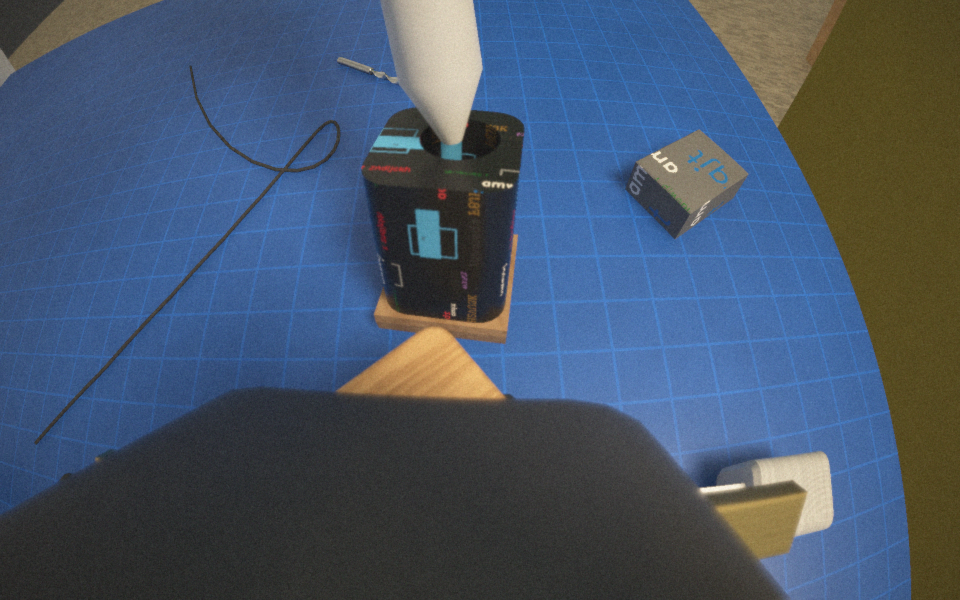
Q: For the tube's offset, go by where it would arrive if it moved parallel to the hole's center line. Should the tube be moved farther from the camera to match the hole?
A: Yes

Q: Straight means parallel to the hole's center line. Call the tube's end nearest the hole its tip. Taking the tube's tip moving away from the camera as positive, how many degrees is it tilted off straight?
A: -8°

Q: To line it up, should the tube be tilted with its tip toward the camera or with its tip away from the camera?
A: Tilt it 8° with its tip away from the camera.

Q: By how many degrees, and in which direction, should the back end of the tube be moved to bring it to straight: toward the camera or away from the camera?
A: 8°, toward the camera

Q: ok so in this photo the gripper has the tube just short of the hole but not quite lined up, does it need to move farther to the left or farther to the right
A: farther to the right

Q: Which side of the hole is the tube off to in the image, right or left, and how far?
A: Left, 2 mm

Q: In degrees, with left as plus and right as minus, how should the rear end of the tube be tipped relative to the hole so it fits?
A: -9°
